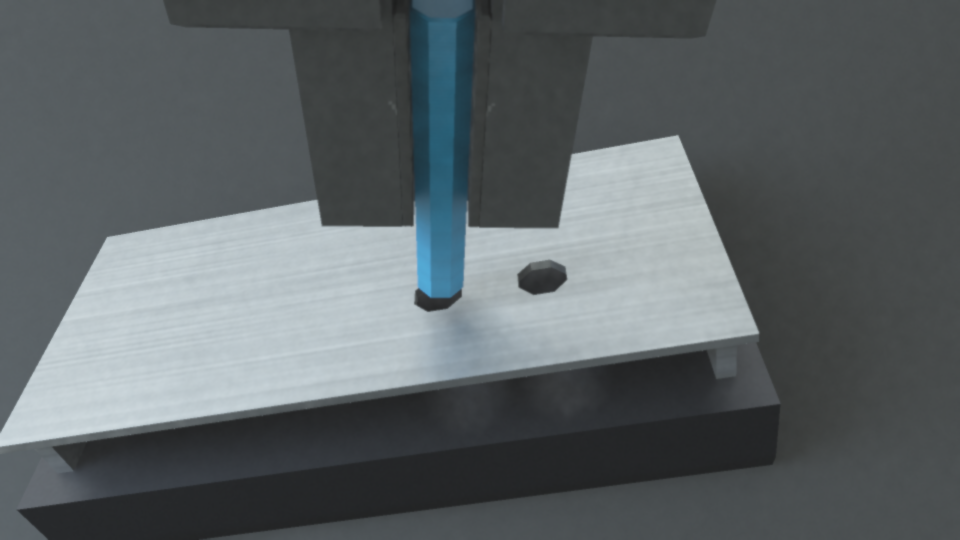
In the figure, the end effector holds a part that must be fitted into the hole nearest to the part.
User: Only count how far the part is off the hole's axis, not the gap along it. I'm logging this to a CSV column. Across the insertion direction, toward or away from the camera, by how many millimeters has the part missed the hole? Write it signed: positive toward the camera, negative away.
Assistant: 2
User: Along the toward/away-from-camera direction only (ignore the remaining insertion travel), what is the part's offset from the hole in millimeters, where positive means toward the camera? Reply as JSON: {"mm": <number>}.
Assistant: {"mm": 2}
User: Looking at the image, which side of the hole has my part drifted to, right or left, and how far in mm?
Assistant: Right, 1 mm
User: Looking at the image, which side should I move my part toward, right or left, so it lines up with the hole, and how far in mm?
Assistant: Left, 1 mm
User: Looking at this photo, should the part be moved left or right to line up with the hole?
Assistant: It should be moved left.
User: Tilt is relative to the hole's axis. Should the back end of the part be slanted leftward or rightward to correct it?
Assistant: It should be slanted leftward.
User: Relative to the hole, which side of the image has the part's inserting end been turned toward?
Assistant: Left
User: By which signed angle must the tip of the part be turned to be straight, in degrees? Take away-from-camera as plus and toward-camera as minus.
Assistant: -13°
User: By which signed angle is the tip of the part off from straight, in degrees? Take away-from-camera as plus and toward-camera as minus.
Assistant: +13°
